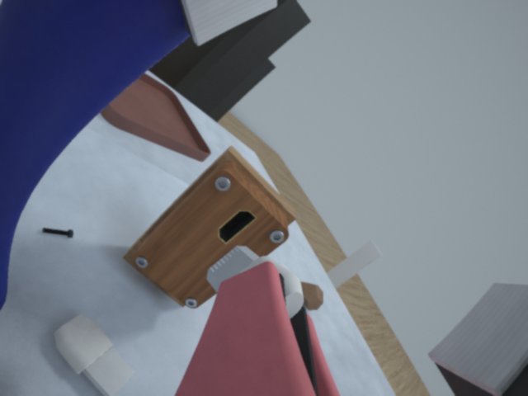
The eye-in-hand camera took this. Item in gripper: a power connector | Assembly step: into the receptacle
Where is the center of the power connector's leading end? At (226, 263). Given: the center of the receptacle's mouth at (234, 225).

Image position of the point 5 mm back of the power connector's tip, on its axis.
(232, 269)

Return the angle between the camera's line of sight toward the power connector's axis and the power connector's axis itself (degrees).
35 degrees

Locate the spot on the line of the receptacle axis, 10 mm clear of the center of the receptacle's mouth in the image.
(232, 235)

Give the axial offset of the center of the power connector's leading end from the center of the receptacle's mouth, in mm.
32 mm

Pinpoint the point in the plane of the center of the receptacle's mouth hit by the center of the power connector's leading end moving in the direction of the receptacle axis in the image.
(234, 225)

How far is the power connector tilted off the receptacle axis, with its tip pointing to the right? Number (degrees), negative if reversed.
-28

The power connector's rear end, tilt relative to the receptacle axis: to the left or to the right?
right

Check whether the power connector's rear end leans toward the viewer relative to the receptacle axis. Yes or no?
yes

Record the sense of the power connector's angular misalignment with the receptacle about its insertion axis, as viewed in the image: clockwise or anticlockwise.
clockwise
